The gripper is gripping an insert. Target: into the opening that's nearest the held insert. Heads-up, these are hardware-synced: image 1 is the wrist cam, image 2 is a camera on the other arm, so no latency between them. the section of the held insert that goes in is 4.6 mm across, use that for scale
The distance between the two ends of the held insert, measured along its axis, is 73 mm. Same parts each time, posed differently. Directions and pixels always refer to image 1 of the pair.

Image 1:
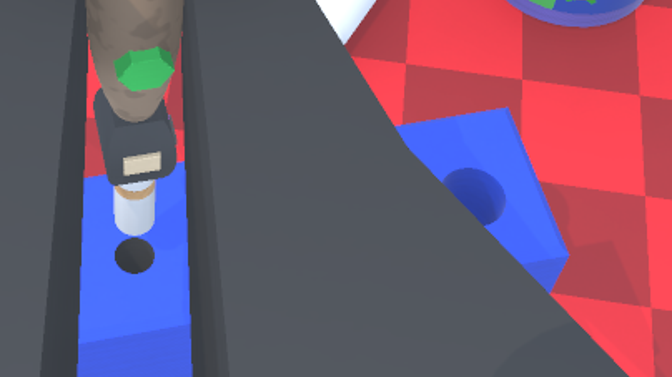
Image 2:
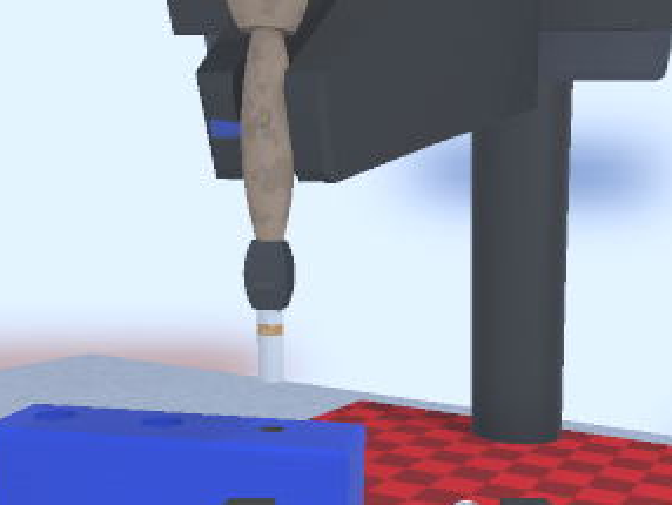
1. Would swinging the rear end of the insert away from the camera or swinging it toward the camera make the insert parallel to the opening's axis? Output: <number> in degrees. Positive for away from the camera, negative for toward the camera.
0
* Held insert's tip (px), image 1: (134, 218)

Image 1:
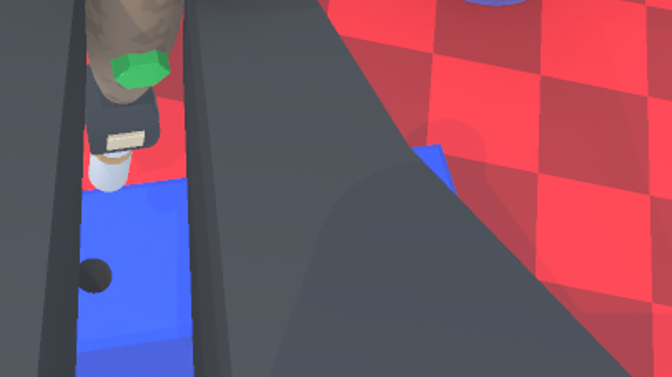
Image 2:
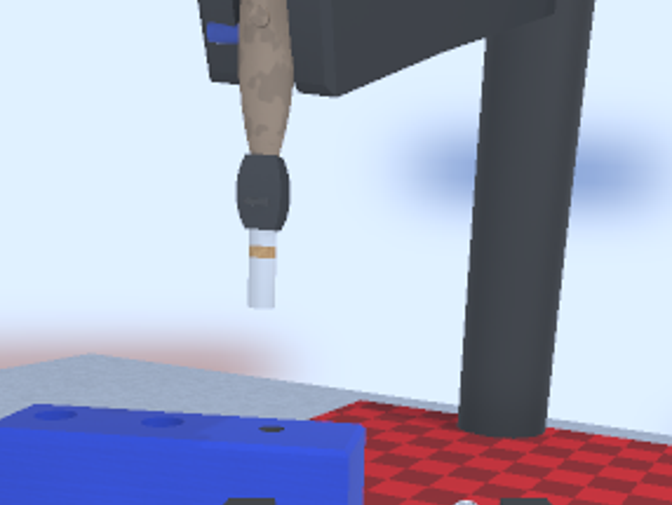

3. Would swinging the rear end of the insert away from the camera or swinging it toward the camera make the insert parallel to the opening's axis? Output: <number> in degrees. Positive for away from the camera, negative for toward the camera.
+2
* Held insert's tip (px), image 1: (108, 174)
